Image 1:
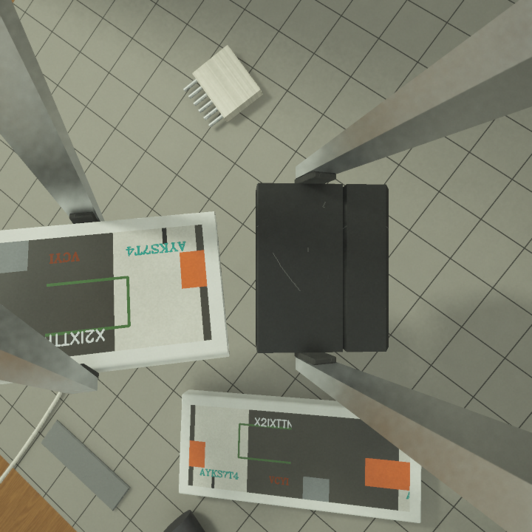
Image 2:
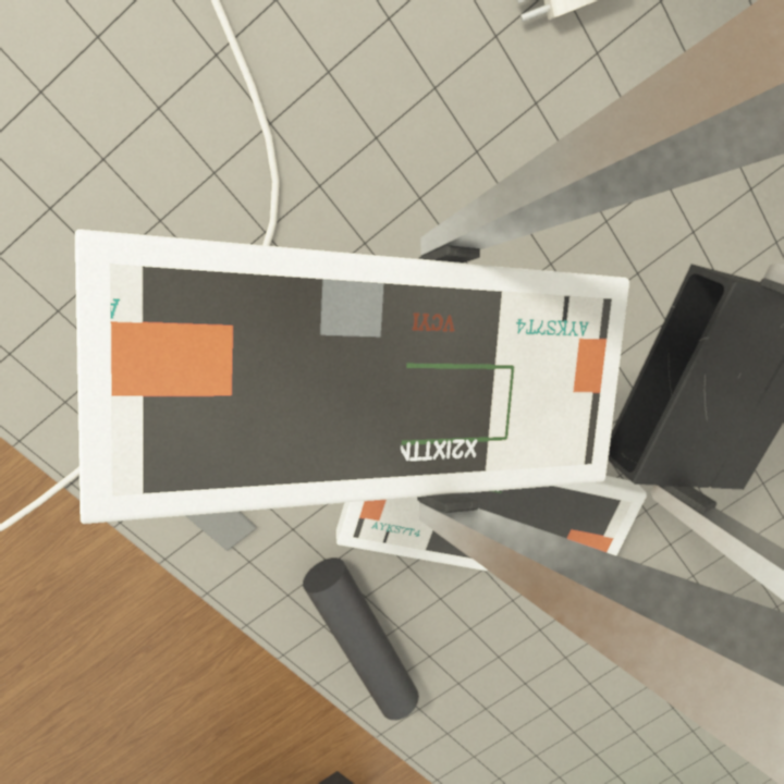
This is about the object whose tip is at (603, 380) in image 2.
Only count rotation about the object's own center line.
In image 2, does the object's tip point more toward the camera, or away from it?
away

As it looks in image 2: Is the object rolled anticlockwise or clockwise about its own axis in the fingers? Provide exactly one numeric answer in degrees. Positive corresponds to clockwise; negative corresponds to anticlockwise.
8.5
